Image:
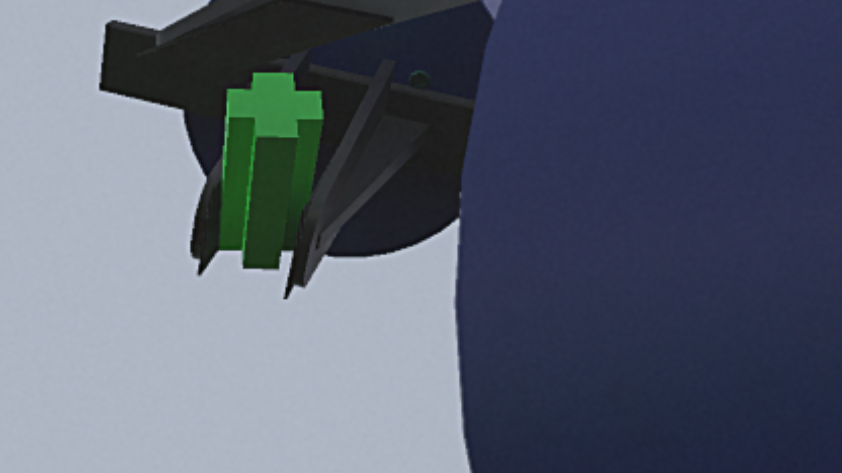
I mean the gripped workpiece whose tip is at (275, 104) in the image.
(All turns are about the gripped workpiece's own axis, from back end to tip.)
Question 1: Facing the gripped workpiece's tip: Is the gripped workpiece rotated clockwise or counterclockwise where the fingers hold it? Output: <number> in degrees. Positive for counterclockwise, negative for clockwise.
18
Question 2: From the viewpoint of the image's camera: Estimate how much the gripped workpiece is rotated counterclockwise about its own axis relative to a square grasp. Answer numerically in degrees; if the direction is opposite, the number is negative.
18
